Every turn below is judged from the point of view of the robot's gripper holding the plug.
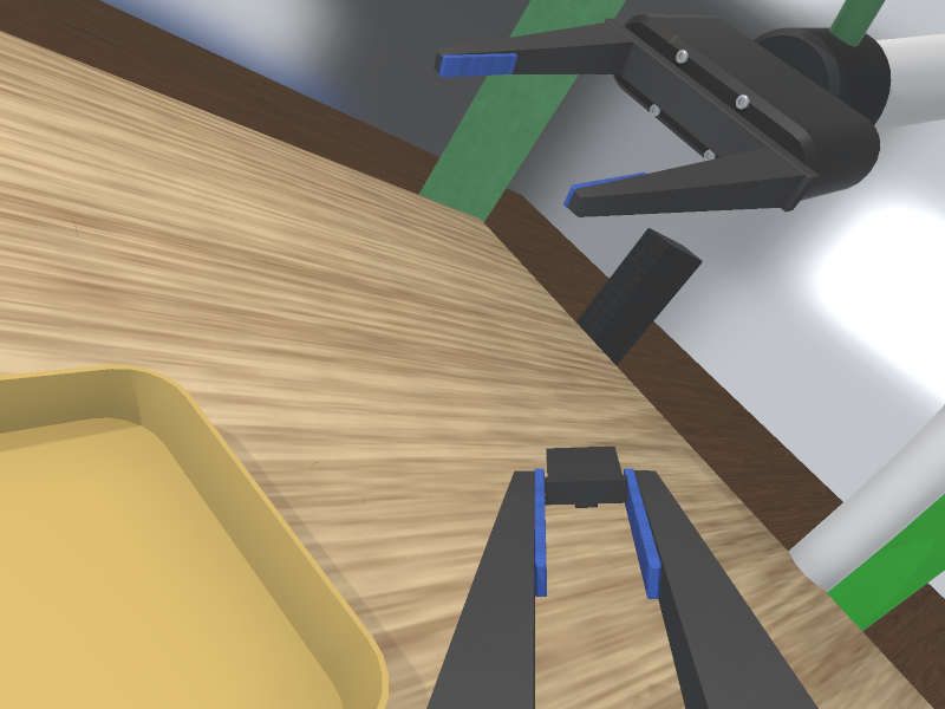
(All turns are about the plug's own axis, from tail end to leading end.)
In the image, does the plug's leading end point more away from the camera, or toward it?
Away

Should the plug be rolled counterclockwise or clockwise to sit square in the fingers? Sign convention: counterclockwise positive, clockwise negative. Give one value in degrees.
-2
